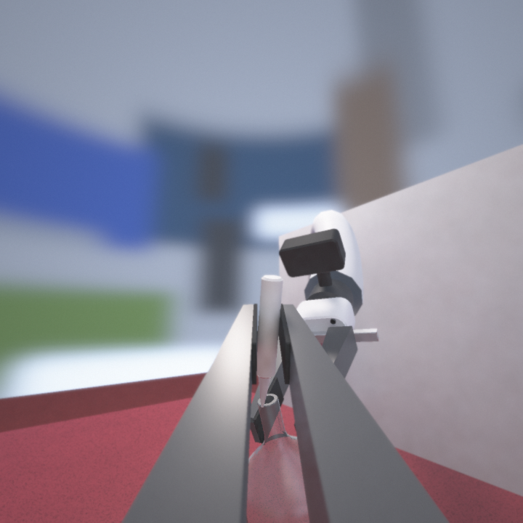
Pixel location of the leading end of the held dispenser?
(262, 406)

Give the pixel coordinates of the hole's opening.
(267, 399)

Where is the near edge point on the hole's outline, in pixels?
(268, 403)

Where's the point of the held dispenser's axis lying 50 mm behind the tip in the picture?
(269, 311)

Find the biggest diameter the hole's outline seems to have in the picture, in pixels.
14 px

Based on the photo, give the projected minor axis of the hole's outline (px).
7 px

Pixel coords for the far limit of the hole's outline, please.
(266, 396)

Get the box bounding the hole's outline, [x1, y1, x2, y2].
[261, 395, 274, 403]

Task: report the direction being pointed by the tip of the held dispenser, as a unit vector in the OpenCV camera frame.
[-0.07, 0.99, 0.14]

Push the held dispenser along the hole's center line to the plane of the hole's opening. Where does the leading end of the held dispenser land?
(263, 410)

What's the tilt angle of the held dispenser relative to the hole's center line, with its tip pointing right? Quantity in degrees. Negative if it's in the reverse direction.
-15

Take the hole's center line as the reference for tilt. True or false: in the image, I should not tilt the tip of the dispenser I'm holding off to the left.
True

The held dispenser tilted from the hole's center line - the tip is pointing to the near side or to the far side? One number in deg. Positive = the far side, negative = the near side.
8

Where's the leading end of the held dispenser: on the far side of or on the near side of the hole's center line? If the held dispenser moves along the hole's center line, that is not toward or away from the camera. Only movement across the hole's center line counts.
near side

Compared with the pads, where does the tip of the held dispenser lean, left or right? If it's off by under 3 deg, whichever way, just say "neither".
left

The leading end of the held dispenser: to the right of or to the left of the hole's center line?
left

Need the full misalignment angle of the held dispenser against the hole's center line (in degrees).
17 deg
